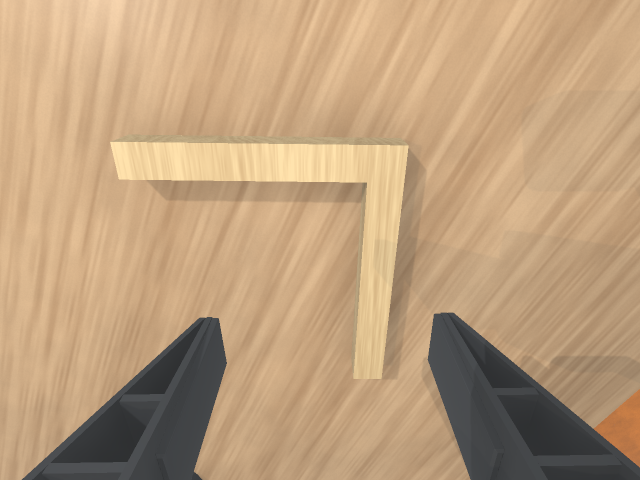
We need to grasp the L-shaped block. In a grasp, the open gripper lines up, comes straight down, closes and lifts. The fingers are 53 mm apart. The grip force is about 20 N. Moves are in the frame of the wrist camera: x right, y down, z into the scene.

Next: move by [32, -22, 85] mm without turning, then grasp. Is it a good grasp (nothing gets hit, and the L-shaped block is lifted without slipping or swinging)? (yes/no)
no

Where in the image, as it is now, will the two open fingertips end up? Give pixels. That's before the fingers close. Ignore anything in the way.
[333, 248] and [443, 246]

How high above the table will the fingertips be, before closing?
29 mm
